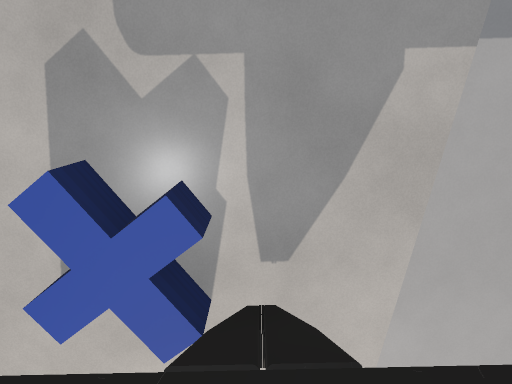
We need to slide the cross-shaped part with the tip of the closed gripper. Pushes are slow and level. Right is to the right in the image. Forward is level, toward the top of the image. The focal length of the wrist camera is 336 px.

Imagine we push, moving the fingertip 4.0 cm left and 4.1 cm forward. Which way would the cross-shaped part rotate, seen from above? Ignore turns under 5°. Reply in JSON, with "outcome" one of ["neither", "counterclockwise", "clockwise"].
{"outcome": "counterclockwise"}
